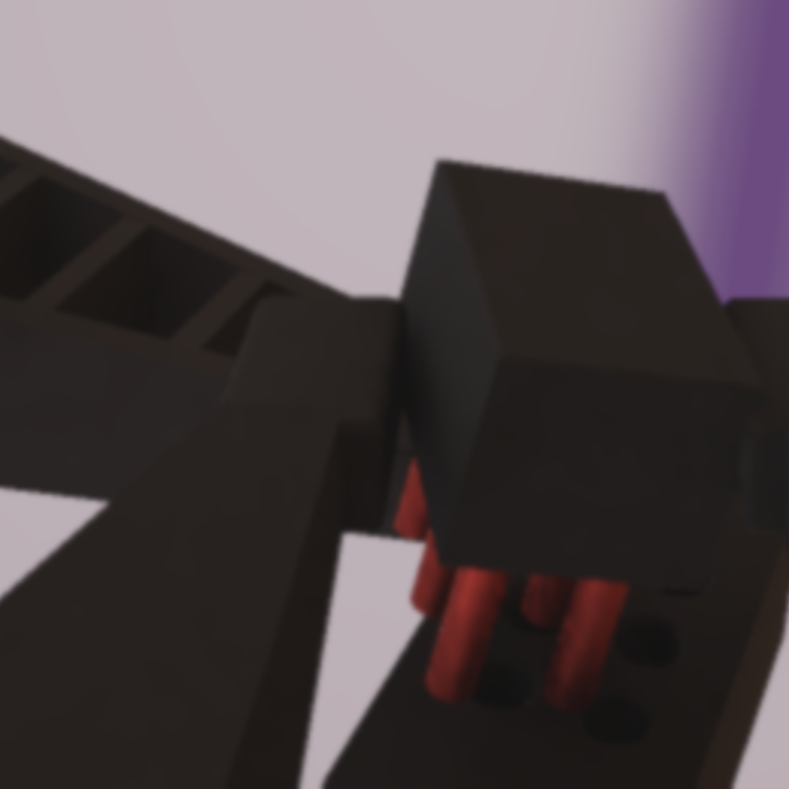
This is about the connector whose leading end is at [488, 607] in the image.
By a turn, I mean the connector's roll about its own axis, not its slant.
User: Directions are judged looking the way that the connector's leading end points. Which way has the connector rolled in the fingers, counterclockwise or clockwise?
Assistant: Counterclockwise

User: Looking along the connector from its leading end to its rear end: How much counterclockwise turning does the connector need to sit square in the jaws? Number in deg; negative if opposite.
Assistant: 12

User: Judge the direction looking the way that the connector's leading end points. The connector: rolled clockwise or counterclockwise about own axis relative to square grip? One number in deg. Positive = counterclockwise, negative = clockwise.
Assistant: 12
